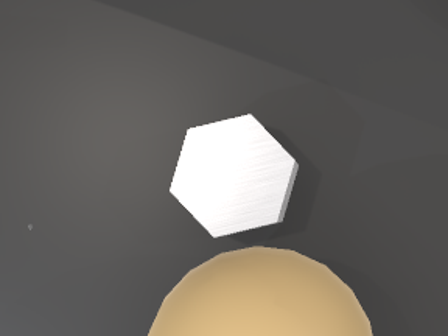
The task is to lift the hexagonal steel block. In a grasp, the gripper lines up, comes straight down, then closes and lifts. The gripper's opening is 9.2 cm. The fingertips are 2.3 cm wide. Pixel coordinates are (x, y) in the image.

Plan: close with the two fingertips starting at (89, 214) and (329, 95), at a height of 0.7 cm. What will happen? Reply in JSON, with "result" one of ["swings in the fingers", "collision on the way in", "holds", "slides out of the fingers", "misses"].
{"result": "holds"}
